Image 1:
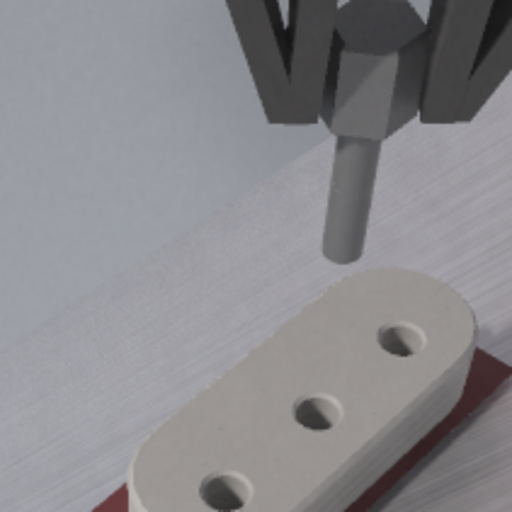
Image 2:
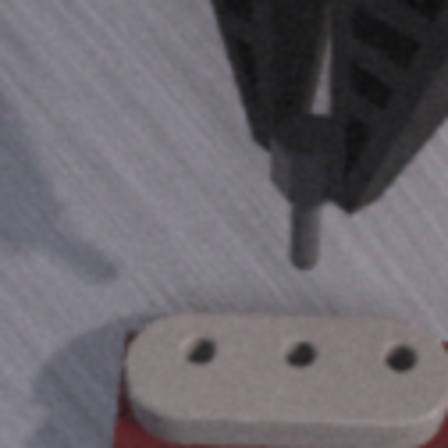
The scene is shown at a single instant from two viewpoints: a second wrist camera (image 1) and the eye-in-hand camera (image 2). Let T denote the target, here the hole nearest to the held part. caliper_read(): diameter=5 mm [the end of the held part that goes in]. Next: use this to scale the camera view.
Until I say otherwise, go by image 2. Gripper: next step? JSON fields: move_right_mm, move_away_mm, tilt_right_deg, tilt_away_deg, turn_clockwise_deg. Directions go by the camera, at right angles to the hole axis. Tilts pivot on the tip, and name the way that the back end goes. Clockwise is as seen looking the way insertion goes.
{"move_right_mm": -0.1, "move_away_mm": 0.1, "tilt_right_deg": 0, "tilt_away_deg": 0, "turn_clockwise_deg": 0}
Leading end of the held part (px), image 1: (341, 254)
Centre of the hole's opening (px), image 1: (317, 411)
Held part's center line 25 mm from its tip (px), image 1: (371, 61)
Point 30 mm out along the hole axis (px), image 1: (344, 239)
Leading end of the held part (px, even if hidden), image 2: (304, 261)
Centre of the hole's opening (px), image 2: (299, 352)
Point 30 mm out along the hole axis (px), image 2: (304, 252)
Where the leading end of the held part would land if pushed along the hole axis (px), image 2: (299, 352)
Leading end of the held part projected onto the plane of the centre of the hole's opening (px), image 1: (317, 411)
